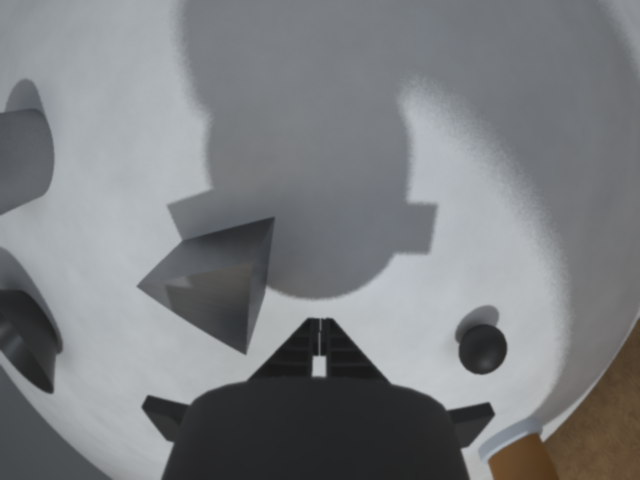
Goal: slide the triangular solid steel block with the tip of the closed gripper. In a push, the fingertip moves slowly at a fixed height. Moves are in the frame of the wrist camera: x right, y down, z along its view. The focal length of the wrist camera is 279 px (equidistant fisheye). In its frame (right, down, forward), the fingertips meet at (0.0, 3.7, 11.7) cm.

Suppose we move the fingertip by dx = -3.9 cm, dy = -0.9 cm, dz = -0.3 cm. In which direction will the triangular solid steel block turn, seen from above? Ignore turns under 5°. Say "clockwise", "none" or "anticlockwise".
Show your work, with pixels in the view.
The push goes from (320, 324) to (229, 304).
In the view, it goes mostly left.
The center of mass is at (225, 275). Projected to the push's height, it's at (221, 280).
The push's line passes below the center of mass.
Pushing left, below the center of mass, turns it clockwise.
Answer: clockwise

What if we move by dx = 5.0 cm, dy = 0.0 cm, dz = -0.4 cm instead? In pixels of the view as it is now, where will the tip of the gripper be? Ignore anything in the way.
(432, 323)
